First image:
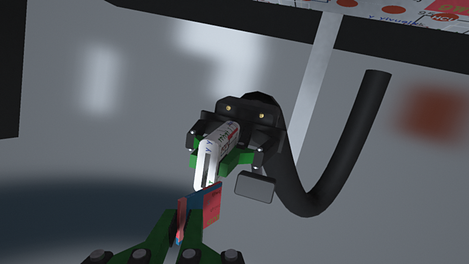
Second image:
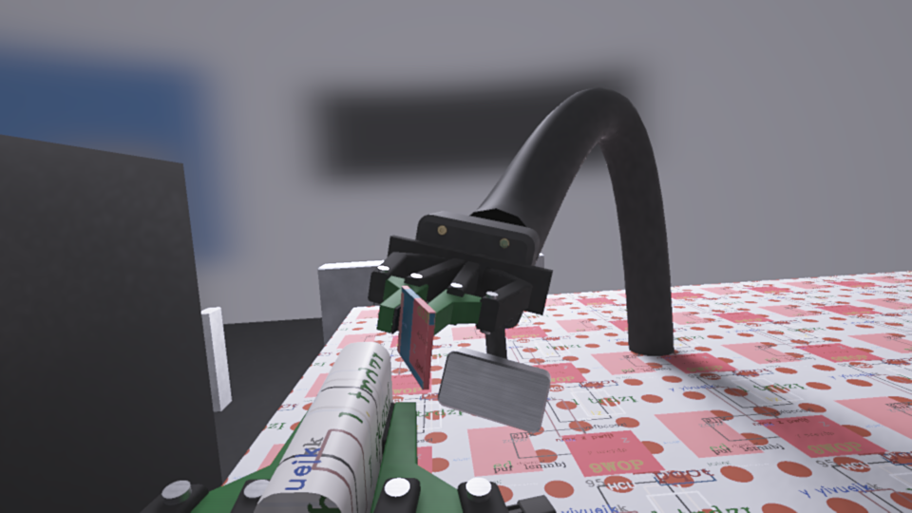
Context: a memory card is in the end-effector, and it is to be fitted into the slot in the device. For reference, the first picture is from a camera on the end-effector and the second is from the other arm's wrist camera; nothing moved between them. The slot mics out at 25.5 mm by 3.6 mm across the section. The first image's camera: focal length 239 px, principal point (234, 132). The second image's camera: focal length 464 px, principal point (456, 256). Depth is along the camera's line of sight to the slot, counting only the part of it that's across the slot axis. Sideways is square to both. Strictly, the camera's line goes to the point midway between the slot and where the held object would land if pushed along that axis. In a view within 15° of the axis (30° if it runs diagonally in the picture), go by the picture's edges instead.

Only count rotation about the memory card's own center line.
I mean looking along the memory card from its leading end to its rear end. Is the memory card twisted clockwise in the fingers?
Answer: no
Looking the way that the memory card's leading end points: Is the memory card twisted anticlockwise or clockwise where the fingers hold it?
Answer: clockwise
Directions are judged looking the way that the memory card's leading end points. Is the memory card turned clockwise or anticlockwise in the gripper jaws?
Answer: clockwise
